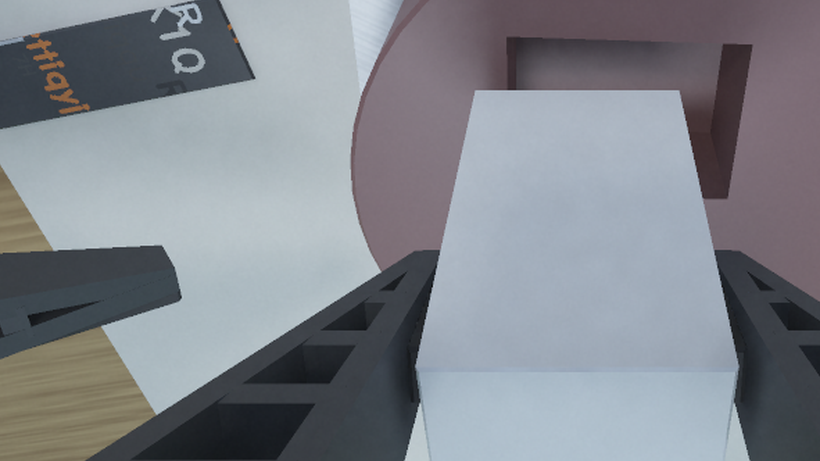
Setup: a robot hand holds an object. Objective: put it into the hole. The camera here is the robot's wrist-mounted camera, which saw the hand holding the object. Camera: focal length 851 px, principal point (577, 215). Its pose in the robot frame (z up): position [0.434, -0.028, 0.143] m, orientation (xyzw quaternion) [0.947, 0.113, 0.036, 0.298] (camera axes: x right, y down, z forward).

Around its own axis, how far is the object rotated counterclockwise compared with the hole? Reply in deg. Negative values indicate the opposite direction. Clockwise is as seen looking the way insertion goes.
2
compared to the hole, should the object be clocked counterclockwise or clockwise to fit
clockwise
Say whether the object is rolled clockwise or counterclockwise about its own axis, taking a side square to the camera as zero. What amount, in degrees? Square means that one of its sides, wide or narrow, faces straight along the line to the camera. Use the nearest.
0°
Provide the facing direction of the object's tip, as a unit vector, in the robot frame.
[0.00, 0.00, -1.00]
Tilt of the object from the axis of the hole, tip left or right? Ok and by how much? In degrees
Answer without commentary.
0°
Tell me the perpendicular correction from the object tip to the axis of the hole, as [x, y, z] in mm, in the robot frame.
[6.9, 1.8, 0.0]
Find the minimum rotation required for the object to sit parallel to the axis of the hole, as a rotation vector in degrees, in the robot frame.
[0, 0, 0]
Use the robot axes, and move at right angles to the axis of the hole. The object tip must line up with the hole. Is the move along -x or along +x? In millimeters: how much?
+x, 6.9 mm
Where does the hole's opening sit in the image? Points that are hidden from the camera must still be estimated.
(623, 123)
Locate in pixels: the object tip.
(577, 150)
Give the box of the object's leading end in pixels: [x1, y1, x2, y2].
[475, 89, 678, 206]
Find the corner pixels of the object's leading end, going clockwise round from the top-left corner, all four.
(475, 89), (678, 89), (670, 206), (484, 206)
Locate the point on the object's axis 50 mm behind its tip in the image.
(577, 411)
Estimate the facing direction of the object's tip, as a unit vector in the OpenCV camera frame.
[0.00, -0.57, 0.82]
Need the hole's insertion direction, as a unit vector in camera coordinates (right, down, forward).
[0.00, -0.57, 0.82]
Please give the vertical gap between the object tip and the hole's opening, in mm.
7.9 mm
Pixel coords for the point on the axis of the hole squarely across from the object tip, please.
(626, 149)
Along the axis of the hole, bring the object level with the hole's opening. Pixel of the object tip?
(577, 123)
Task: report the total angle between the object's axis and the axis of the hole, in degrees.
0°
